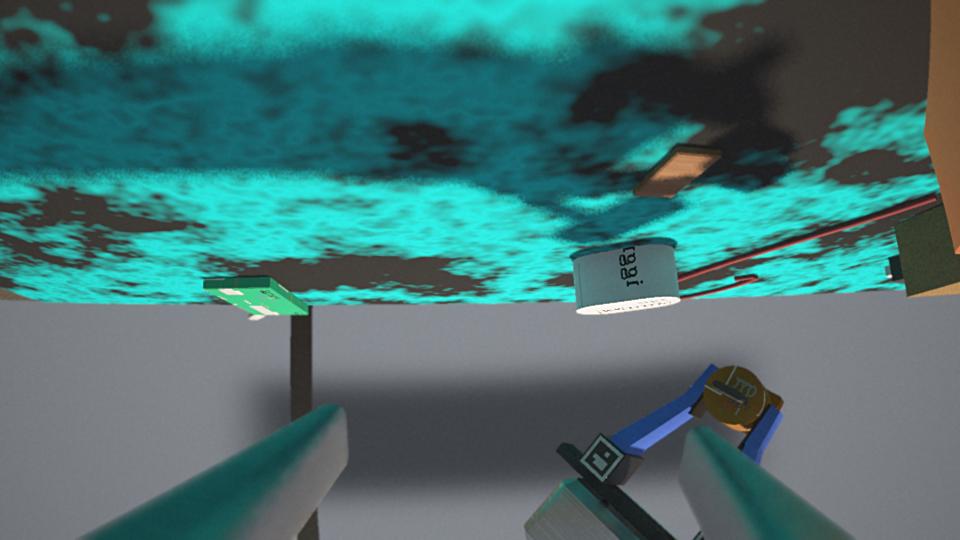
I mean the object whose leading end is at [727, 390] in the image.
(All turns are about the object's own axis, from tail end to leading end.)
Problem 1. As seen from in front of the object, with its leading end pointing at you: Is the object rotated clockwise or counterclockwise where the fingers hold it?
Counterclockwise
